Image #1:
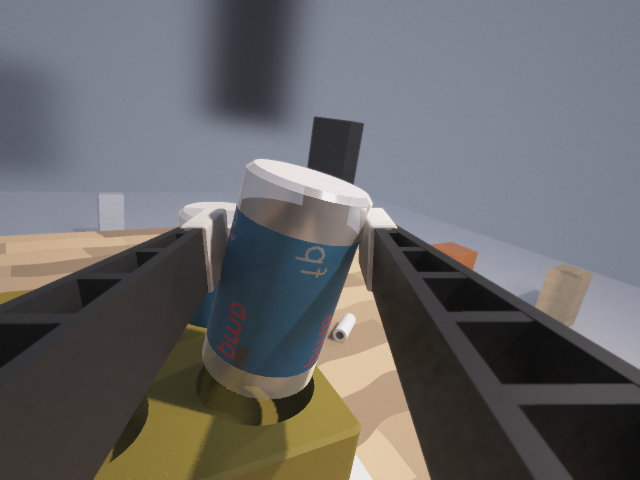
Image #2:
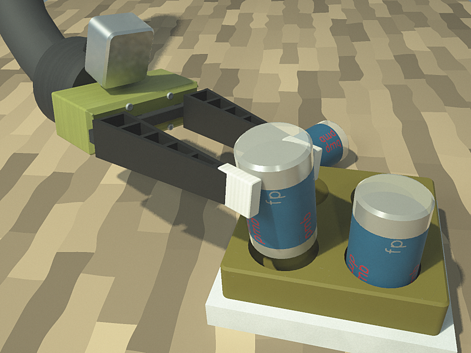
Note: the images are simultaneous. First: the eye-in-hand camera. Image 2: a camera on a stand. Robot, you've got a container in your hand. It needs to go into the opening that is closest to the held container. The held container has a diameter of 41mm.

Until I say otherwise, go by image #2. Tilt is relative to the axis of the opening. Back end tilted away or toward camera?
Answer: toward
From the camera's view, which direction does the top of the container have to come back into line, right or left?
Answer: Right
